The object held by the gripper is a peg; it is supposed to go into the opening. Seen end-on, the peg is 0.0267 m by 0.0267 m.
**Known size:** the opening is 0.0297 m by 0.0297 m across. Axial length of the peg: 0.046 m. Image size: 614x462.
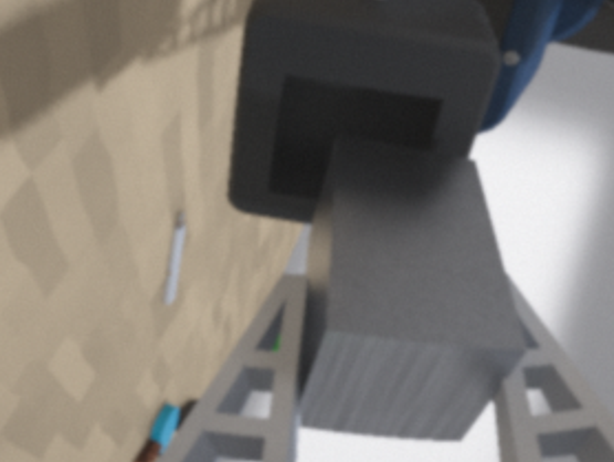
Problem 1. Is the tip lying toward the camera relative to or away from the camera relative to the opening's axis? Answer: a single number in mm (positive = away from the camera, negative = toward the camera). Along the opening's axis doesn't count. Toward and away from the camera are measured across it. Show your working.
Tip at [389, 200], opening at [350, 149]
Gap along the axis ≈ 5.2 mm
Pushed straight in, it lands at [388, 183]
Its miss has a component of 33.7 px away from the camera
Scale that way ≈ 3.78 px/mm
Offset = 33.7 / 3.78 = 8.9 mm
Answer: +8.9
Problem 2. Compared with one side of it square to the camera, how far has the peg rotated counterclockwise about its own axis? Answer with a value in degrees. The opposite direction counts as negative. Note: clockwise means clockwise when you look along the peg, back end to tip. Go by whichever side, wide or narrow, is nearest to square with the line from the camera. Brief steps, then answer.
Across its tip, its midline runs from [322, 187] to [454, 211]
Square to the camera, that would run from [321, 203] to [457, 195]
So it's rolled about 18° clockwise
Answer: -18
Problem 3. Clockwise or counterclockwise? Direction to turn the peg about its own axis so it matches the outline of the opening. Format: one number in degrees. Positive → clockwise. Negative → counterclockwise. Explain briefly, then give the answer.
Across its tip, its midline runs from [322, 187] to [454, 211]
Matched to the opening, that would run from [321, 190] to [455, 208]
So it's rolled about 3° clockwise
Answer: -3
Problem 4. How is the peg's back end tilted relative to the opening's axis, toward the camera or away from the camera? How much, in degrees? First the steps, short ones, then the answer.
If it were straight, the peg would be seen about 44° from end-on
It's seen about 40° from end-on
Its back end leans 44 - 40 = 4° toward the camera, so its tip points away from the camera
Answer: toward, 4 degrees
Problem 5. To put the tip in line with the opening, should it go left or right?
left
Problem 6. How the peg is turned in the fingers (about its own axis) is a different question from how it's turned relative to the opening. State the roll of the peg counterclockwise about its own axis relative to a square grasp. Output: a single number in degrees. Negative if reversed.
-14
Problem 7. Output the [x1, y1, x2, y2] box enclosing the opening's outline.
[267, 74, 444, 212]
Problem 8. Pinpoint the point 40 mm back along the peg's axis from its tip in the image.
[399, 365]
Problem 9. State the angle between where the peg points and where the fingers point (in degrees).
7 degrees
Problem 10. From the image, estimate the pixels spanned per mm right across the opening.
5.2
